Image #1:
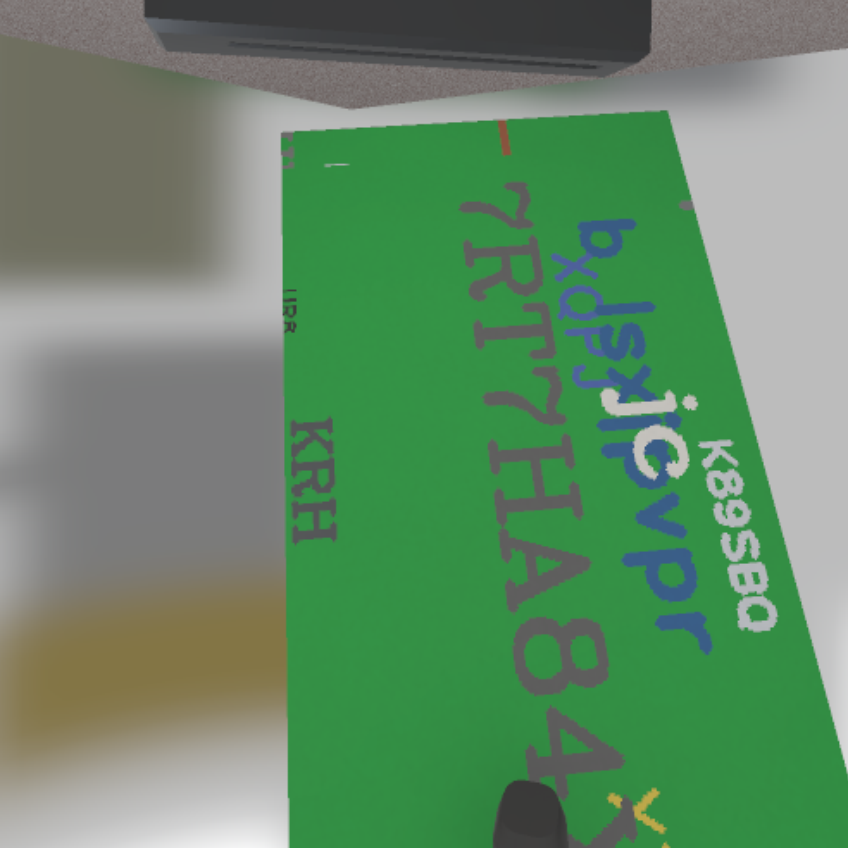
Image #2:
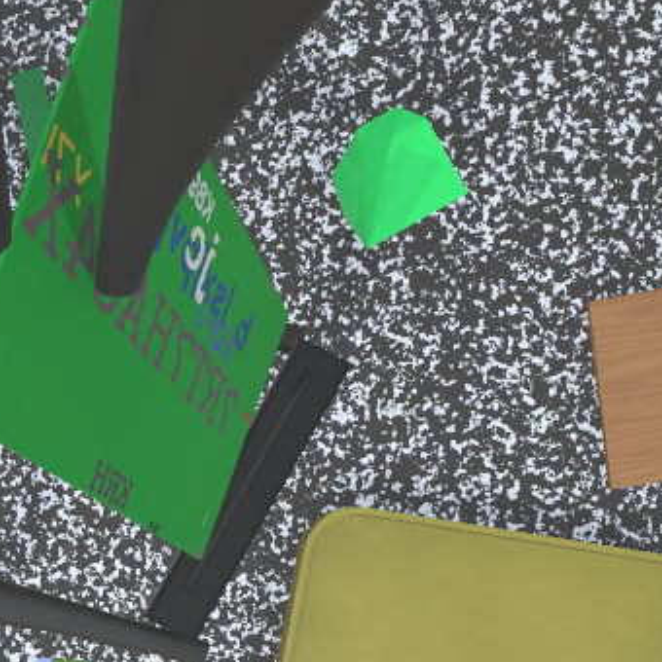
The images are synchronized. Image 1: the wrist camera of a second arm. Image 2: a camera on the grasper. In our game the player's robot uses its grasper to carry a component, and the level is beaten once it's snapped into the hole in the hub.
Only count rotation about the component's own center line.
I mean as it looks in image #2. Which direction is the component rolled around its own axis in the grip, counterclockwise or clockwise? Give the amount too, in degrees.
clockwise, 23°
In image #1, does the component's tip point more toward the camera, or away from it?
away
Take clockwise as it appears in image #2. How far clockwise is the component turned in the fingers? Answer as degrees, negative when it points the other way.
23
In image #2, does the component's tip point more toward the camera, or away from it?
away
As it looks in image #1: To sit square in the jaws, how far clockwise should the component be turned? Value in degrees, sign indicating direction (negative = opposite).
-23
